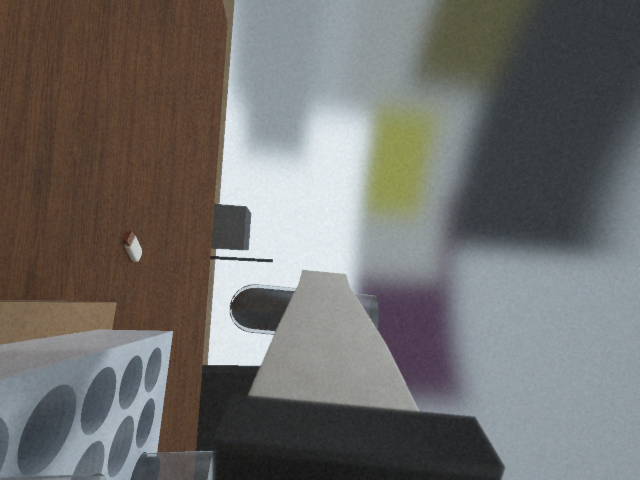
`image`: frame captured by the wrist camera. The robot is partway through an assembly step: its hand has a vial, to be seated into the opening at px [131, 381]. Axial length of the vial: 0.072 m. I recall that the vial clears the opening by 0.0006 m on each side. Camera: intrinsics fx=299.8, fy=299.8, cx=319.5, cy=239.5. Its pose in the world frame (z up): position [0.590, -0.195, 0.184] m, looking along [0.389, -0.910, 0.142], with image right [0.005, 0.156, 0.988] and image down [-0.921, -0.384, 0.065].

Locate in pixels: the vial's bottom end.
(230, 305)
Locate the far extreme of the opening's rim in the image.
(141, 379)
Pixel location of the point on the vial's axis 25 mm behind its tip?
(280, 310)
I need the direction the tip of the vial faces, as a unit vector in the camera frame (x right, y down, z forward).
[-1.00, -0.10, -0.01]
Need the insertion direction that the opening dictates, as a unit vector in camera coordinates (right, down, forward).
[-0.99, -0.07, -0.14]
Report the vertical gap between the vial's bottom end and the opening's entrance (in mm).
48 mm
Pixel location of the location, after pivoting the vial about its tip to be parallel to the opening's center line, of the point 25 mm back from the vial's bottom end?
(280, 307)
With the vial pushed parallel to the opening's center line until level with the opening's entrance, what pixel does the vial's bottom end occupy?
(127, 302)
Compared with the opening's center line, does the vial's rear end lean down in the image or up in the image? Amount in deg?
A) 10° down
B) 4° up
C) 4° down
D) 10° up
C
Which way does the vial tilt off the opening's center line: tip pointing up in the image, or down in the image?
Up
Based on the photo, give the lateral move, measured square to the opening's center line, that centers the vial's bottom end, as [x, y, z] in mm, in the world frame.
[-35.7, -26.0, 0.0]
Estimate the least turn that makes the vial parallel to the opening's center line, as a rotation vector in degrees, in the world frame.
[6, 5, 0]
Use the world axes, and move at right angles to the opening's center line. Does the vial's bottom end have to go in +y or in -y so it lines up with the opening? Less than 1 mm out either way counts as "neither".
-y
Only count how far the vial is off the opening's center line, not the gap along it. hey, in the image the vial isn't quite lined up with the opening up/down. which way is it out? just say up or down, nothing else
up
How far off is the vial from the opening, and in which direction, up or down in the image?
37 mm up
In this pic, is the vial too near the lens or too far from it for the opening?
Too near
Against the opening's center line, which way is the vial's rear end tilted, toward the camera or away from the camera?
Toward
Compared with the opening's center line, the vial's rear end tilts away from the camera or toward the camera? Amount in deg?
Toward, 7°
